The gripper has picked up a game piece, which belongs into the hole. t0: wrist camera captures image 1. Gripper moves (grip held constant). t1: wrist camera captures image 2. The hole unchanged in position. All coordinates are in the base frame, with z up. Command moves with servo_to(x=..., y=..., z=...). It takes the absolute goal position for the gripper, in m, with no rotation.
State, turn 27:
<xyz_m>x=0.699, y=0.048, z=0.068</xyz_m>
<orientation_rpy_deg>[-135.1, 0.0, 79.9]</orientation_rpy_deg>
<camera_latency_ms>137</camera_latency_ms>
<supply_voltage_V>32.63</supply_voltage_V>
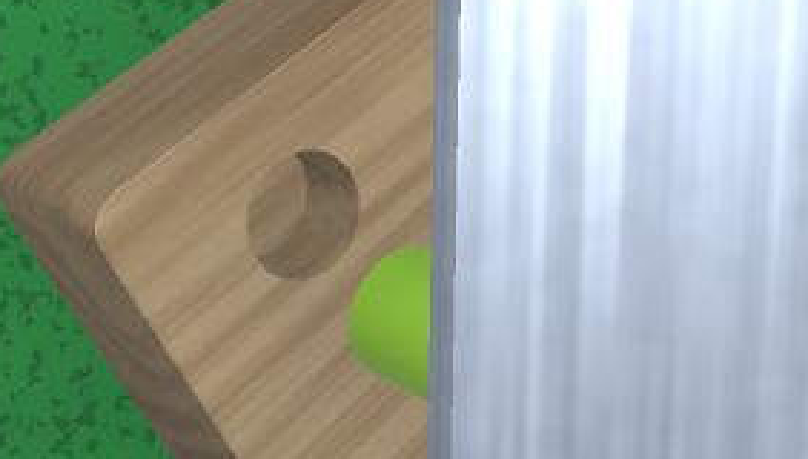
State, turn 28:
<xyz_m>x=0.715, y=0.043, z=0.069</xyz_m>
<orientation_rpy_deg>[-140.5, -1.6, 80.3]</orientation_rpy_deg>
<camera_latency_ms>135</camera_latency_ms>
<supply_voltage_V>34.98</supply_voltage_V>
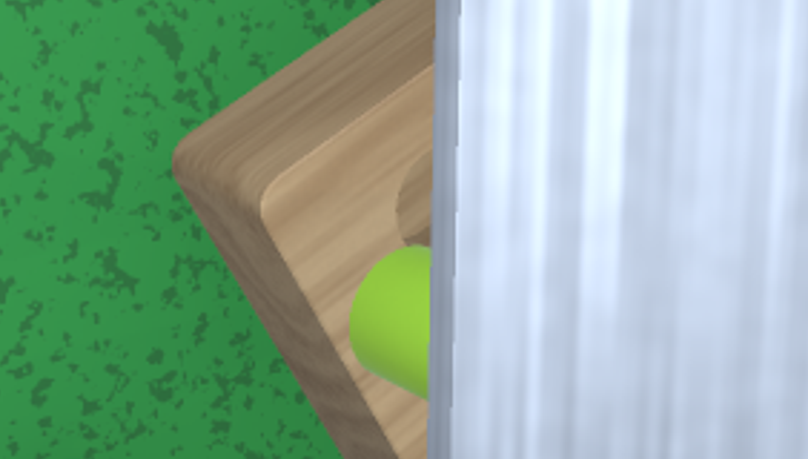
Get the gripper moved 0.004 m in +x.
servo_to(x=0.719, y=0.043, z=0.069)
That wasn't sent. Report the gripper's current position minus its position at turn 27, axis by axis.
x=0.016, y=-0.005, z=0.001
